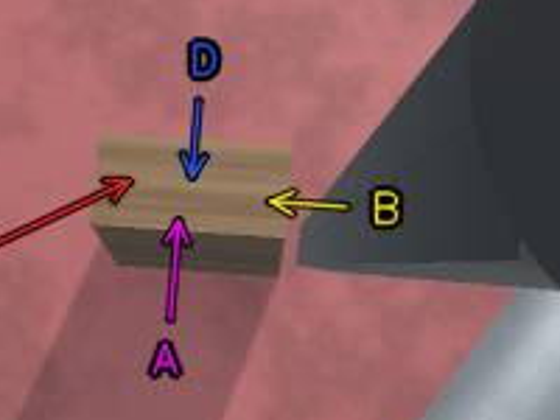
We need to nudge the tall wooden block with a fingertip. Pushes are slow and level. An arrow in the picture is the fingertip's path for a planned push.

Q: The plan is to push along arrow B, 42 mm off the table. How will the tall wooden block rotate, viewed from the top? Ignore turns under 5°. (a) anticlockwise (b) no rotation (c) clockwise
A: b
